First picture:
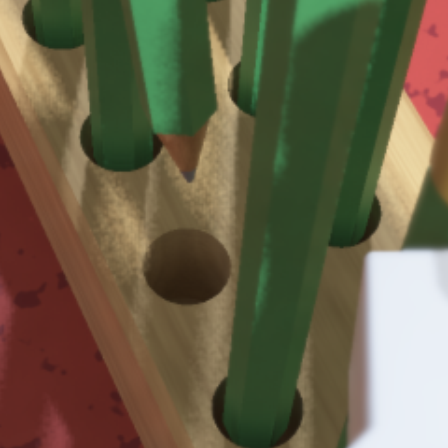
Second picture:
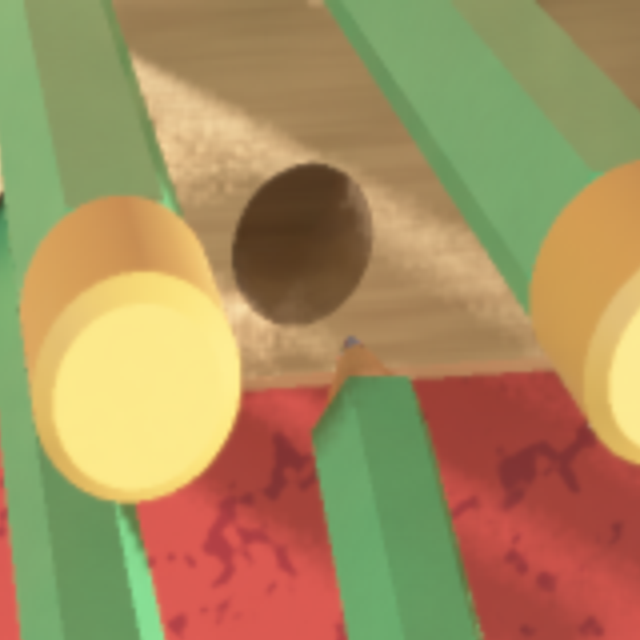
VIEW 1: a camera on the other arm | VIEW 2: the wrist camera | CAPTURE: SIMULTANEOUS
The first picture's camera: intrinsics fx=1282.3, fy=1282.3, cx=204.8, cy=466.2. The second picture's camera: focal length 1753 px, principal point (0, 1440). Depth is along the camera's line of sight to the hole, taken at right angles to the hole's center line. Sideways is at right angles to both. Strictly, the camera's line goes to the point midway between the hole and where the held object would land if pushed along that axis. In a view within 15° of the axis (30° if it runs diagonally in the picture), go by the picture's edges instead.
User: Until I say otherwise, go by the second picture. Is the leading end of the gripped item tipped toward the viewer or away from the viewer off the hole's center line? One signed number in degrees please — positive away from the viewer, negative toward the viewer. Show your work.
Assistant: If it were straight, the gripped item would be seen about 22° from end-on
It's seen about 25° from end-on
Its back end leans 25 - 22 = 3° away from the viewer, so its leading end points toward the viewer
So: -3
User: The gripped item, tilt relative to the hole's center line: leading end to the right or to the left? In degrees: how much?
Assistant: 5° right
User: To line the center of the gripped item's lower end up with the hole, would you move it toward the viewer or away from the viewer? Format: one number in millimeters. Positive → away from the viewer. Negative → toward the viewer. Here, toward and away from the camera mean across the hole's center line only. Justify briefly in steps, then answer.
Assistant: The second picture: leading end at (350, 341), hole at (302, 247)
The first picture: leading end at (189, 179), hole at (186, 266)
Let g be the gap along the axis, d the offset away from the second picture's camera, and s the offset to the right in the second picture
s ≈ 0.4 mm
In the second picture it looks 8.8 mm out along the axis: 0.33 g + 0.94 d = 8.8
In the first picture it looks 12.2 mm out along the axis: 0.51 g - 0.71 d - 0.48 s = 12.2
Solving: g = 25.1 mm, d = 0.6 mm
So: -0.6
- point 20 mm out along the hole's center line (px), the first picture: (189, 195)
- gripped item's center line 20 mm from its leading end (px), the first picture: (176, 88)
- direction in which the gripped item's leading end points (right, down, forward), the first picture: [0.08, 0.38, 0.92]
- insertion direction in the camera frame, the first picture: [-0.03, 0.37, 0.93]
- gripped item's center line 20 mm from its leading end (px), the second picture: (374, 452)
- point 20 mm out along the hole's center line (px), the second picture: (334, 318)
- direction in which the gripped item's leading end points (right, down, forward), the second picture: [0.01, -0.83, 0.56]
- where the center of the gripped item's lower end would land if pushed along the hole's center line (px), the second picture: (308, 250)
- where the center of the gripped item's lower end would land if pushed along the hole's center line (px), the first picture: (186, 270)
